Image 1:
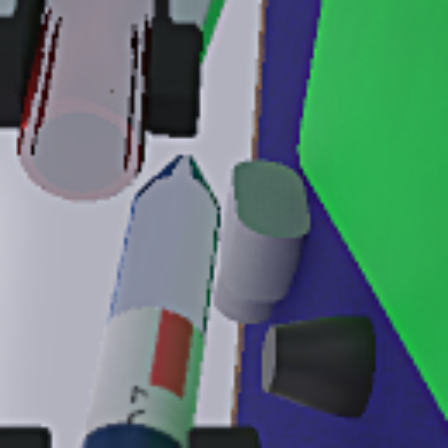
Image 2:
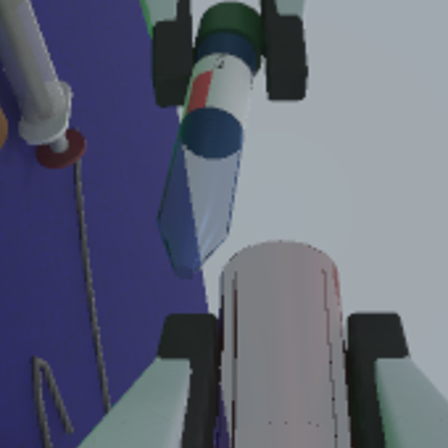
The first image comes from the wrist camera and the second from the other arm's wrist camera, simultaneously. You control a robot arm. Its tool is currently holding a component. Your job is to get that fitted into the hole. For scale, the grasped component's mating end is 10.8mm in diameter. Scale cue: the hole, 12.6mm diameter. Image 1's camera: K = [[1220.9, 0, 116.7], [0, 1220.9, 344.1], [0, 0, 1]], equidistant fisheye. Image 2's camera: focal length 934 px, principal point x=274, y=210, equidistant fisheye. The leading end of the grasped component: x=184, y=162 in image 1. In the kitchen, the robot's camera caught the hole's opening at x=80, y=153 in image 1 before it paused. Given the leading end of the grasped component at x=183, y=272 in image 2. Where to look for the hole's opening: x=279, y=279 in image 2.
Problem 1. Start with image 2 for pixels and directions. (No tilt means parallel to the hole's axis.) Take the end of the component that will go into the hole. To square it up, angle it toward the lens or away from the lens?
Away from the lens
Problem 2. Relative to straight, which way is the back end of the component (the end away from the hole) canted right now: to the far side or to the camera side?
Far side
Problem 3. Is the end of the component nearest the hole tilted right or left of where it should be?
left
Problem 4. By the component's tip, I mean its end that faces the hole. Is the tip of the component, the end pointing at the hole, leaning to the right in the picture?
No
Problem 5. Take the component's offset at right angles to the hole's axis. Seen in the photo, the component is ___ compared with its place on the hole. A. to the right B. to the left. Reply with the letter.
B
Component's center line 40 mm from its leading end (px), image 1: x=143, y=402
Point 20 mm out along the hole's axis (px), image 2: x=276, y=180
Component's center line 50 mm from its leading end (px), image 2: x=224, y=70
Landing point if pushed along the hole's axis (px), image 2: x=183, y=280
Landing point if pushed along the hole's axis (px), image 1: x=184, y=156
